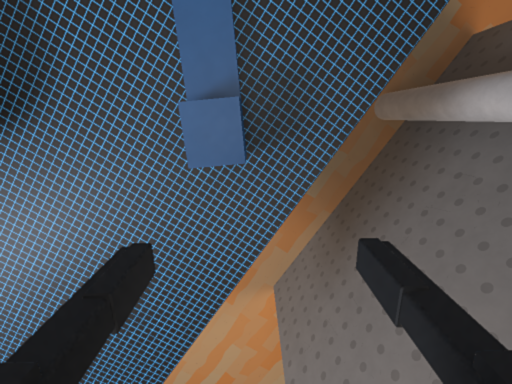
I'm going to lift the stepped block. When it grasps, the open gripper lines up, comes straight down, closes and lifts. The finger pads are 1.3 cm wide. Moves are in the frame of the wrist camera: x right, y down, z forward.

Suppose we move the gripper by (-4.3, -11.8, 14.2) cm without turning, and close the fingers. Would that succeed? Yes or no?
Yes

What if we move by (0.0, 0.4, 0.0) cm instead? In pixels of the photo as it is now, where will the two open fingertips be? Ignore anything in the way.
(154, 268) and (356, 263)

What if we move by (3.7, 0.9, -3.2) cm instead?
(226, 310) and (503, 304)

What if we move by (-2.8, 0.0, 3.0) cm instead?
(125, 245) and (287, 241)

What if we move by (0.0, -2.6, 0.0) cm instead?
(154, 200) and (356, 196)

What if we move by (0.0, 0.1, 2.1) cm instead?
(170, 249) and (341, 245)

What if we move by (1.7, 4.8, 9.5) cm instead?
(220, 286) and (332, 284)

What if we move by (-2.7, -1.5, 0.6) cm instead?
(103, 223) and (295, 218)

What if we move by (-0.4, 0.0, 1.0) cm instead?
(154, 253) and (340, 249)
